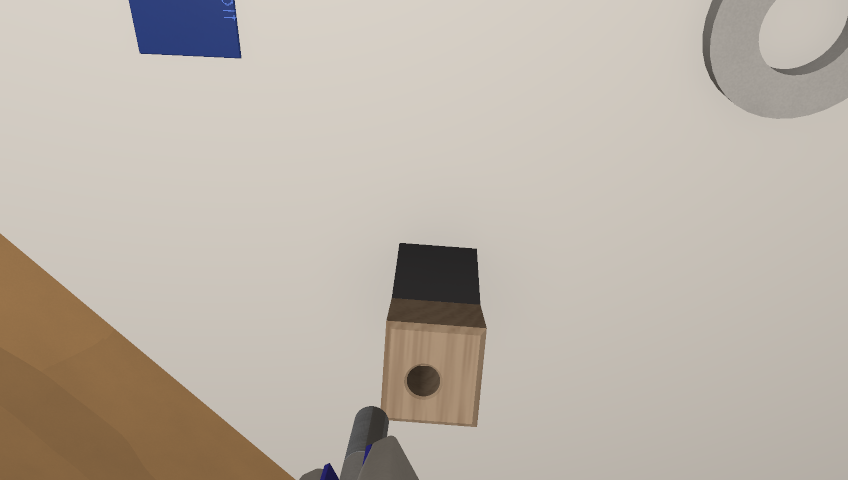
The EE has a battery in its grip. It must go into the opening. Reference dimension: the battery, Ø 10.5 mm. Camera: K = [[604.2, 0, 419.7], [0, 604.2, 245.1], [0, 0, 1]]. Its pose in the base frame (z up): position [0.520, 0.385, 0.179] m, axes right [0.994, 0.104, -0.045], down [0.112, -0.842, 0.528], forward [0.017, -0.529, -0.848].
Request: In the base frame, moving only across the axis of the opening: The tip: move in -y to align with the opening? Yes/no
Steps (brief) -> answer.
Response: Move right ≈ 14.6 mm, along [1.00, 0.00, 0.02]
Move away from the camera ≈ -8.3 mm, along [-0.01, -0.94, 0.35]
y: 14.6 × 0.0 + -8.3 × -0.94 = 7.8 mm
Answer: No

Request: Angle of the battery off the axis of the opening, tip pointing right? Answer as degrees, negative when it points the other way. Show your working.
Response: Tip at (371,421)
10 mm back along its center line: (368,438)
If it were straight, that would be at (368,438)
The difference has a component of 0.2 px right
At about 3.47 px/mm, that's 0.2 / 3.47 = 0.1 mm
Its back end leans asin(0.1 / 10) = 1° that way, so its tip points left
Answer: -1

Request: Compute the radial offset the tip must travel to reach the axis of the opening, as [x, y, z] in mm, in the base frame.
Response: [14.7, 7.7, -2.7]

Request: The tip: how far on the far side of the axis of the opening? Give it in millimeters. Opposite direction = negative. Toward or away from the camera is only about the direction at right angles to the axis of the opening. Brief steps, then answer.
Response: Tip at (371,421), opening at (423,381)
Gap along the axis ≈ 14.9 mm
Pushed straight in, it lands at (376,399)
Its miss has a component of 23.6 px away from the camera
Scale that way ≈ 2.85 px/mm
Offset = 23.6 / 2.85 = 8.3 mm
Answer: 8.3

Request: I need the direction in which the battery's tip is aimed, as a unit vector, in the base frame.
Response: [0.01, -0.35, -0.94]

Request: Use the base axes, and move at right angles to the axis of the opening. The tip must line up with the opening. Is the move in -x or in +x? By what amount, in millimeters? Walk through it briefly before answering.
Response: Move right ≈ 14.6 mm, along [1.00, 0.00, 0.02]
Move away from the camera ≈ -8.3 mm, along [-0.01, -0.94, 0.35]
x: 14.6 × 1.0 + -8.3 × -0.01 = 14.7 mm
Answer: +x, 14.7 mm
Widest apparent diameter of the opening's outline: 34 px
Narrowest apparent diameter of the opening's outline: 31 px
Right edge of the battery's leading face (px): (388,423)
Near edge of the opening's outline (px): (425,366)
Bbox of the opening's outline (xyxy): [406, 366, 440, 397]
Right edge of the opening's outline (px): (440,383)
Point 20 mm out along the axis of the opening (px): (422,410)
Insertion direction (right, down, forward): [0.02, -0.19, 0.98]
